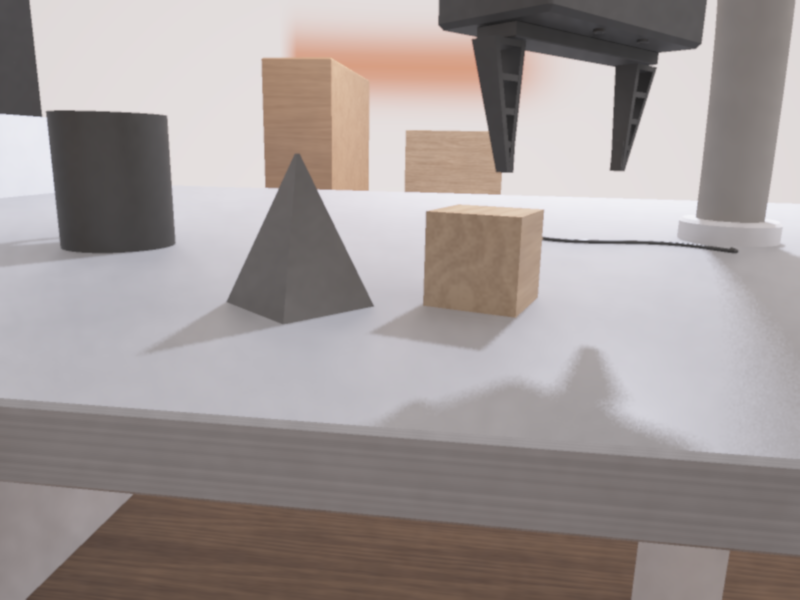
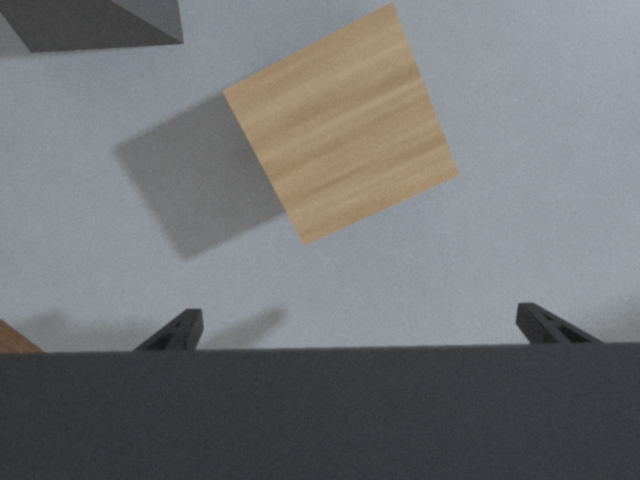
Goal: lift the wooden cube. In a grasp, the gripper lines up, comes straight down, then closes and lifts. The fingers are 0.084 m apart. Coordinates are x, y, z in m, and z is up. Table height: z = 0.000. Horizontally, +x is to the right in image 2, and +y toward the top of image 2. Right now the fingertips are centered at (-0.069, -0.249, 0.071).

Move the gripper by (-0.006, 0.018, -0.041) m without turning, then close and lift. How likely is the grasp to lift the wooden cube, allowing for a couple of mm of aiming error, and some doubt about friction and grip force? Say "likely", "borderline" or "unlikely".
unlikely

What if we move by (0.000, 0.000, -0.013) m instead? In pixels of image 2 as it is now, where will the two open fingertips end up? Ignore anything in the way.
(213, 296) and (498, 291)

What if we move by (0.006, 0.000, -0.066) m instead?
(254, 234) and (465, 231)

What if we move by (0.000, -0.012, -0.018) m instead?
(218, 323) and (487, 318)

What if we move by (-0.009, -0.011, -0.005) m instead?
(179, 343) and (472, 338)
